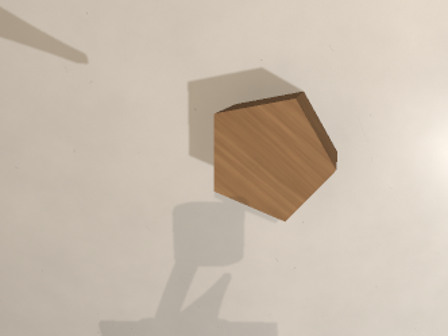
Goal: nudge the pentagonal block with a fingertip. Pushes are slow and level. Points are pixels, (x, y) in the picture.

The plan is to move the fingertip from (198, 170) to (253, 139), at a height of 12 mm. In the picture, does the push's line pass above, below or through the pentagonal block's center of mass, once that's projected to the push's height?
Above it

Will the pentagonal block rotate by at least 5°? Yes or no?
Yes
